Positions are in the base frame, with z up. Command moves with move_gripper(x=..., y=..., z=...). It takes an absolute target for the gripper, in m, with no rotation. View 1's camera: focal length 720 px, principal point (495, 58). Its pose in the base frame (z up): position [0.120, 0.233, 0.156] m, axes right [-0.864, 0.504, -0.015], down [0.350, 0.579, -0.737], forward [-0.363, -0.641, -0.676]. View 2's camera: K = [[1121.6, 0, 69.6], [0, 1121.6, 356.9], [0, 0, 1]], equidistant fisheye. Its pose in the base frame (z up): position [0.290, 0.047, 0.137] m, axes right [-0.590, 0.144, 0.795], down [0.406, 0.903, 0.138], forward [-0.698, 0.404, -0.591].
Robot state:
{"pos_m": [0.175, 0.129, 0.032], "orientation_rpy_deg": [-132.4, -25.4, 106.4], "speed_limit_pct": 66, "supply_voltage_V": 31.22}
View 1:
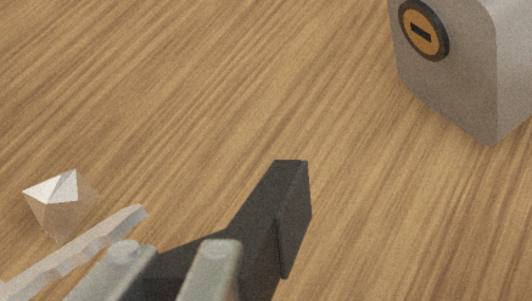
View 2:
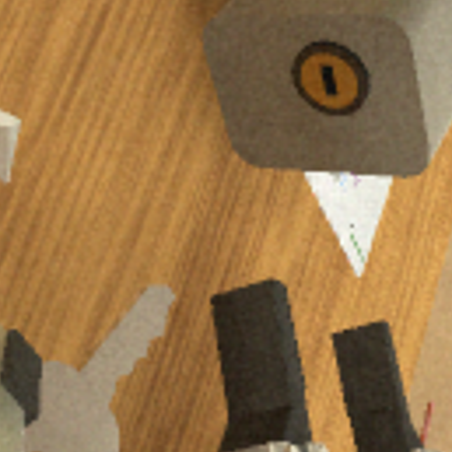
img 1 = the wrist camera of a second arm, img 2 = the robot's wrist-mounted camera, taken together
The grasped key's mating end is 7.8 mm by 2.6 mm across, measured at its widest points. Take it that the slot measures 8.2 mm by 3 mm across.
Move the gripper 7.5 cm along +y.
move_gripper(x=0.175, y=0.204, z=0.032)
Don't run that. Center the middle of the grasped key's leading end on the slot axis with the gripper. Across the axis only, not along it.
move_gripper(x=0.175, y=0.129, z=0.032)
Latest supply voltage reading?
31.22 V
